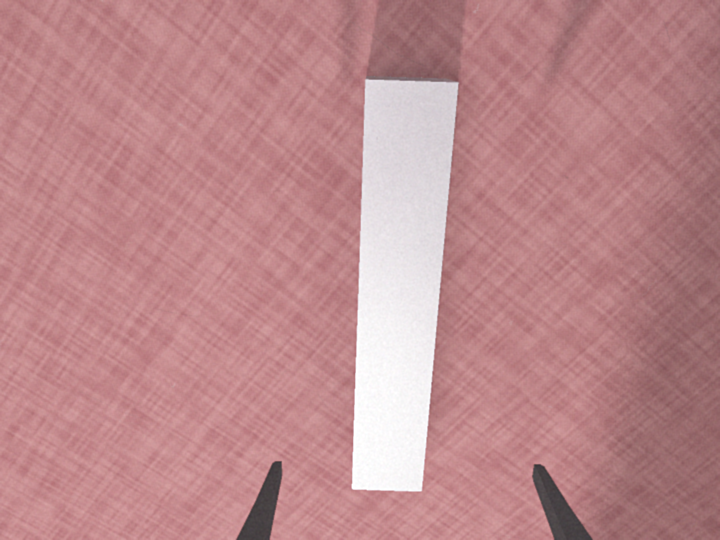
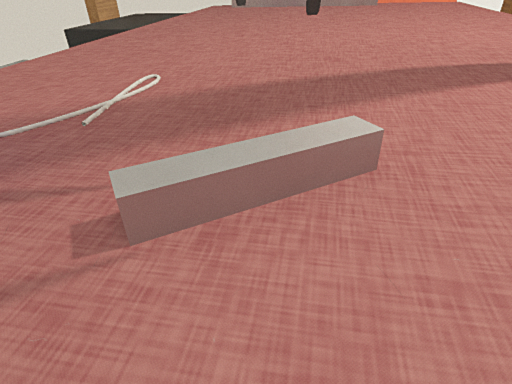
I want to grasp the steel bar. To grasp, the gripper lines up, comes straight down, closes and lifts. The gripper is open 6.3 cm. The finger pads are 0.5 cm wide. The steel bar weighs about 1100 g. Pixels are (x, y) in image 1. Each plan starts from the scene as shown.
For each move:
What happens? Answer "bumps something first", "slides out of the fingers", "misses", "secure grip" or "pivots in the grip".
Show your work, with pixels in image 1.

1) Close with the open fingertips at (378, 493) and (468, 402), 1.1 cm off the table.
Way in: clear.
The fingers overlap it by 1.8 cm from their tips.
They meet a corner or a slope.
That's too steep for friction to hold.
Answer: slides out of the fingers

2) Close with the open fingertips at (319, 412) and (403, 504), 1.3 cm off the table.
Way in: clear.
The fingers overlap it by 1.7 cm from their tips.
They meet a corner or a slope.
That's too steep for friction to hold.
Answer: slides out of the fingers

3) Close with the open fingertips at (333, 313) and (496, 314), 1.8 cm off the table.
Way in: clear.
The fingers overlap it by 1.1 cm from their tips.
Width at the pads: 2.8 cm
Once gripped, the pads press on it head-on.
Weight: about 1100 g
Center of mass: (395, 299), 0.5 cm horizontally from the middle of where it's gripped
The pads can hold that.
Answer: secure grip

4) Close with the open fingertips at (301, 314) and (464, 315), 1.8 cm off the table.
Way in: clear.
The fingers overlap it by 1.1 cm from their tips.
Width at the pads: 2.8 cm
Once gripped, the pads press on it head-on.
Weight: about 1100 g
Center of mass: (395, 299), 0.6 cm horizontally from the middle of where it's gripped
The pads can hold that.
Answer: secure grip

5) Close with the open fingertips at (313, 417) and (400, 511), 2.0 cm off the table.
Way in: clear.
The fingers overlap it by 0.9 cm from their tips.
They meet a corner or a slope.
That's too steep for friction to hold.
Answer: slides out of the fingers

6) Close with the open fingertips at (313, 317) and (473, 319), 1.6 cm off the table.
Way in: clear.
The fingers overlap it by 1.3 cm from their tips.
Width at the pads: 2.8 cm
Once gripped, the pads press on it head-on.
Weight: about 1100 g
Center of mass: (395, 299), 0.8 cm horizontally from the middle of where it's gripped
The pads can hold that.
Answer: secure grip
